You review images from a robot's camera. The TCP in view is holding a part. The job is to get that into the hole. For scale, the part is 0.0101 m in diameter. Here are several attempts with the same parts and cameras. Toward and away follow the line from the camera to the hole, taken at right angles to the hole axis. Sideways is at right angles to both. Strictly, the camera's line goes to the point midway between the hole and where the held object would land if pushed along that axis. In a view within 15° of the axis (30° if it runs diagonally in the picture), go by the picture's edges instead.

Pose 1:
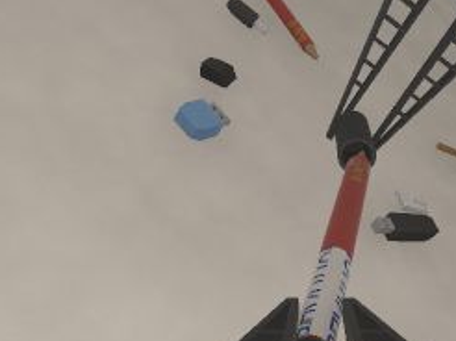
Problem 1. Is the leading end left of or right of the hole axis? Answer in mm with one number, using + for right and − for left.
2.9
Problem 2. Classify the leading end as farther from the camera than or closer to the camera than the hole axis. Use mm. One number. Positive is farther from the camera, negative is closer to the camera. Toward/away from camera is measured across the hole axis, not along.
-5.9
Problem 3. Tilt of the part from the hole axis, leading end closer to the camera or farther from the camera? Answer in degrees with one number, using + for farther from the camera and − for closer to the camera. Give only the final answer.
3

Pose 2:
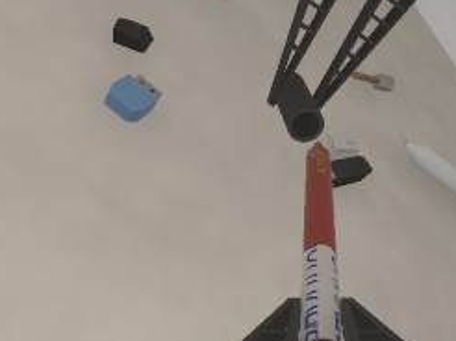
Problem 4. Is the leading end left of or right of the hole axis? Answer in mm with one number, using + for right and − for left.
1.9
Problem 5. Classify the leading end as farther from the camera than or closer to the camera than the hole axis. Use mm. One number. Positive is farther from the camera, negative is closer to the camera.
-4.4
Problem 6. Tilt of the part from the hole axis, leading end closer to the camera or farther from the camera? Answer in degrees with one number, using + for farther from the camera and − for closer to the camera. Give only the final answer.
15

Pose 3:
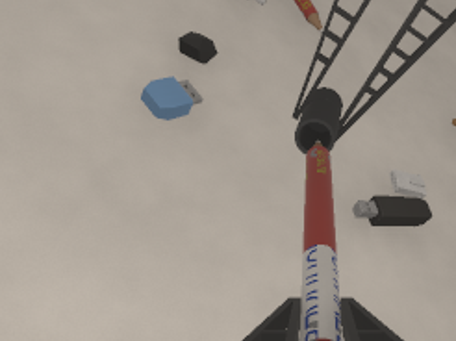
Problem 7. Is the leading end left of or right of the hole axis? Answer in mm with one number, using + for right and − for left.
1.7
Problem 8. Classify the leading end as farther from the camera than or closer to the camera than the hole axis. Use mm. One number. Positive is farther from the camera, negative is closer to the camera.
0.7
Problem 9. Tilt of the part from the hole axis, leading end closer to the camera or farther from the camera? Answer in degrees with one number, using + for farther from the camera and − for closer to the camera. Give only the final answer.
4

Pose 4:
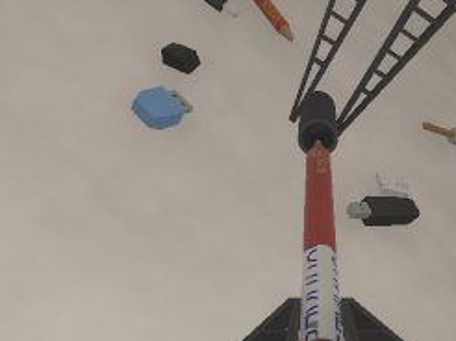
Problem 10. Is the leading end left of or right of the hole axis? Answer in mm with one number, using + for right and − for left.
0.0
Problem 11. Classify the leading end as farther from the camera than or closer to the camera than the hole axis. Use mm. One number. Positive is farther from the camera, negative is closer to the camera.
0.0
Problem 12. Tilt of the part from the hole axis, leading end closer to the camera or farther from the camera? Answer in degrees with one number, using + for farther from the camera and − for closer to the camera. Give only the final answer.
0

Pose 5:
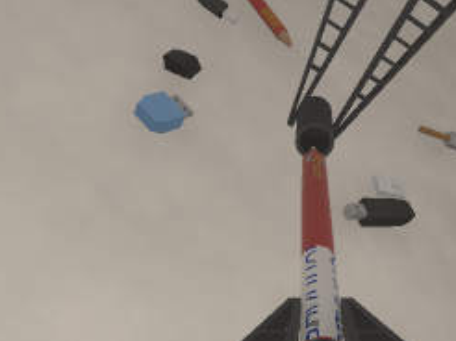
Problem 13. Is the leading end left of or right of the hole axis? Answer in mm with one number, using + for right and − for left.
-0.7
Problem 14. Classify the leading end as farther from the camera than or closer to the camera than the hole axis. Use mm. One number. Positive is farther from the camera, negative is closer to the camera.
-1.4
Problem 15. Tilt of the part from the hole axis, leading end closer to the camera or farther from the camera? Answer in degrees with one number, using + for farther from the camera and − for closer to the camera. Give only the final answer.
1

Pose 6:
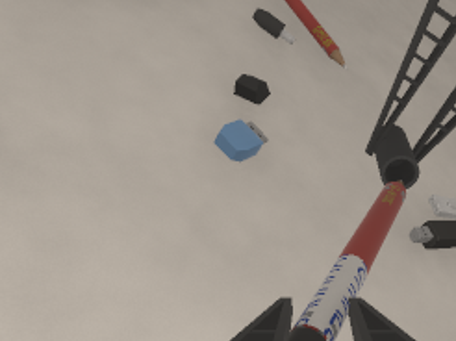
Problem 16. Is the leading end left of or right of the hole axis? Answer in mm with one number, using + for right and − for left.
-0.6
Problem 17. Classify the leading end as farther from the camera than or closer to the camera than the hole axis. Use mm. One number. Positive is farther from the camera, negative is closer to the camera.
-2.0
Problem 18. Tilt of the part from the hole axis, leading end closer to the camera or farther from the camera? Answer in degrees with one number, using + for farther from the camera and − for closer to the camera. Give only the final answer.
15

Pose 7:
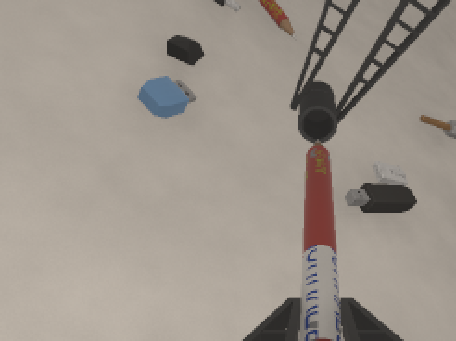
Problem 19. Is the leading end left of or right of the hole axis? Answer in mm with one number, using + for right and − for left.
-0.1
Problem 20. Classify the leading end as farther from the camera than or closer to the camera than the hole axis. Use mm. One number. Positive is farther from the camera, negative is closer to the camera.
1.6
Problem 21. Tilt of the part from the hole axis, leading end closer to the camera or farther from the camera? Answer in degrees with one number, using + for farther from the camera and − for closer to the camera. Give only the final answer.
0

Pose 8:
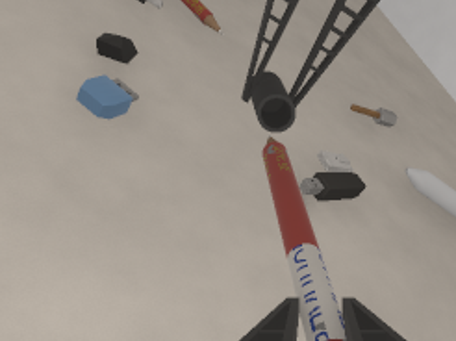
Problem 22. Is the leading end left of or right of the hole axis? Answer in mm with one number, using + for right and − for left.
-6.5
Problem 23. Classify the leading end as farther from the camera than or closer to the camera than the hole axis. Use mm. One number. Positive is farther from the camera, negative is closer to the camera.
1.6
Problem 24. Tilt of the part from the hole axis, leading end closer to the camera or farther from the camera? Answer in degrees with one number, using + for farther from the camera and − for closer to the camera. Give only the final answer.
-1
